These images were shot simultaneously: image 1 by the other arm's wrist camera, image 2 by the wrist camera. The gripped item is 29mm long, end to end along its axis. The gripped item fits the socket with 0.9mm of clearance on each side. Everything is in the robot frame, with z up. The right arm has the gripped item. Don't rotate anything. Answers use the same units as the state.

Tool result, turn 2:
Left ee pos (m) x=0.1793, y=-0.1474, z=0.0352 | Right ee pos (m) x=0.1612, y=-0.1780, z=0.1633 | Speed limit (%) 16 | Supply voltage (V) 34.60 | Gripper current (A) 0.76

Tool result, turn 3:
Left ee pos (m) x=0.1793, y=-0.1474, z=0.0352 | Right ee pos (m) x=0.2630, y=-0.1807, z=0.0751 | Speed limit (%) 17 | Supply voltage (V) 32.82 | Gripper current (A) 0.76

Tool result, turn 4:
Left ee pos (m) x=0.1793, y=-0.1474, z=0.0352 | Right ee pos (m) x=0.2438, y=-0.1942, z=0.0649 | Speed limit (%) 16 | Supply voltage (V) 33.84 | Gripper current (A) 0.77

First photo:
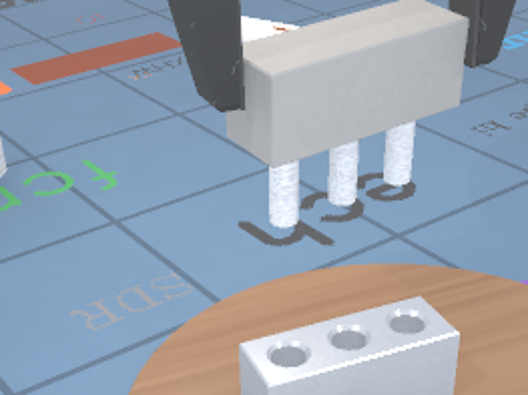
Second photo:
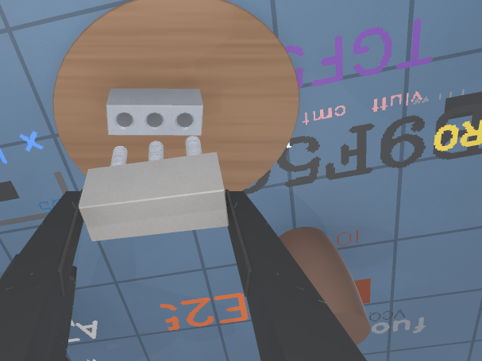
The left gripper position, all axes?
x=0.1793, y=-0.1474, z=0.0352
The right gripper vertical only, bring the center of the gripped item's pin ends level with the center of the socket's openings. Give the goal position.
x=0.2438, y=-0.1942, z=0.0395
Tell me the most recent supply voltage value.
33.84 V
